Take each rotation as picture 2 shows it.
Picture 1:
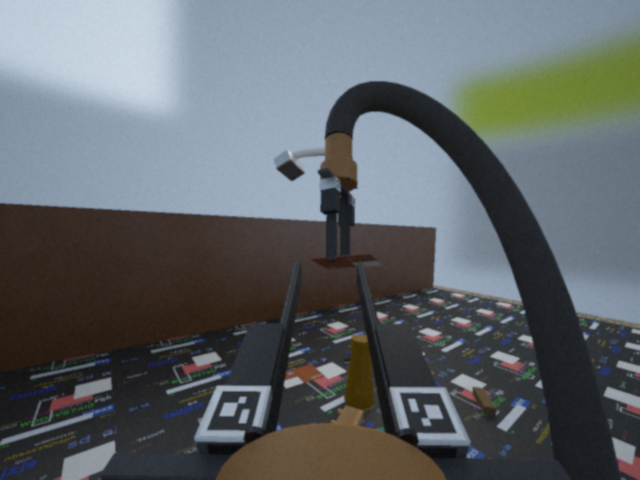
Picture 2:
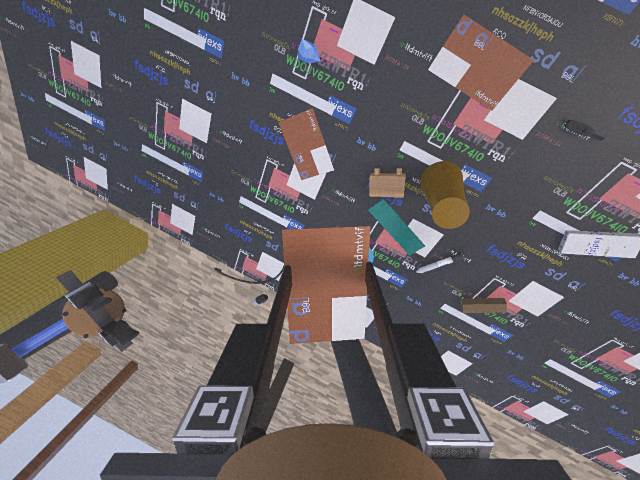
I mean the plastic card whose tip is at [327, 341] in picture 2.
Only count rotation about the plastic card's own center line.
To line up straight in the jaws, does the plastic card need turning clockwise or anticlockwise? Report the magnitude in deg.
clockwise, 6.5°

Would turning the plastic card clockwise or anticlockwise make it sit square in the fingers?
clockwise
